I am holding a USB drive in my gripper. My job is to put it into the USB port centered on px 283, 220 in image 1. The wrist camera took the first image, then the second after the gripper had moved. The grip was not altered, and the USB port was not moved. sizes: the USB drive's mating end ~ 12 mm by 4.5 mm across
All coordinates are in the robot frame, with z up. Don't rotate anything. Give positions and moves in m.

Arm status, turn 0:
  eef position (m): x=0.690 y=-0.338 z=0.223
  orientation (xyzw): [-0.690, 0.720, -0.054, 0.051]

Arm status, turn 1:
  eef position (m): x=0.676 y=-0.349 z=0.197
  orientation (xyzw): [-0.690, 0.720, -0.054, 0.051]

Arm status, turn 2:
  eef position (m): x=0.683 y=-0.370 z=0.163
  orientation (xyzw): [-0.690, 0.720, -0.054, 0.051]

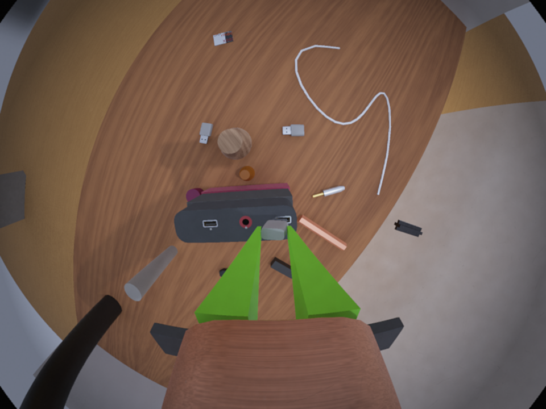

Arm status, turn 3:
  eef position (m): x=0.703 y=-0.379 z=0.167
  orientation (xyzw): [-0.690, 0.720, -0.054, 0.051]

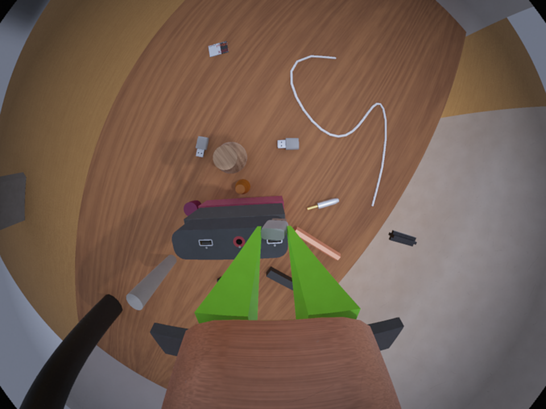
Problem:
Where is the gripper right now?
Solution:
x=0.703 y=-0.379 z=0.167
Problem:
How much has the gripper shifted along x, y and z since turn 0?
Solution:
x=0.013 y=-0.041 z=-0.056
